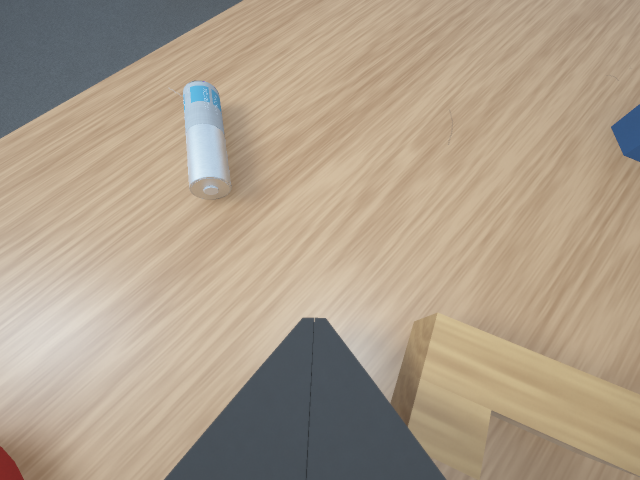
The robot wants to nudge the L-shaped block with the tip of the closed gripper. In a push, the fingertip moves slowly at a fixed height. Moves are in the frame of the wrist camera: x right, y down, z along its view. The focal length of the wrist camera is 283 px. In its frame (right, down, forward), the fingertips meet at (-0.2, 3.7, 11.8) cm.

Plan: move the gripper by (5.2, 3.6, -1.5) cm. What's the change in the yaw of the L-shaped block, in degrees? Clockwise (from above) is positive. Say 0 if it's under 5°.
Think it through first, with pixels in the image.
The push goes from (314, 329) to (455, 441).
In the image, it goes mostly right.
The center of mass is at (493, 392).
The push's line passes below the center of mass.
Pushing right, below the center of mass, turns it counterclockwise.
Answer: -48

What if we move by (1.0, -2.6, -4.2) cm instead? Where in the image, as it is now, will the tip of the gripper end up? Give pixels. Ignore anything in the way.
(349, 280)

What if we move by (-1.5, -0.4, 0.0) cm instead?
(277, 319)

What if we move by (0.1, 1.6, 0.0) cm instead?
(315, 367)
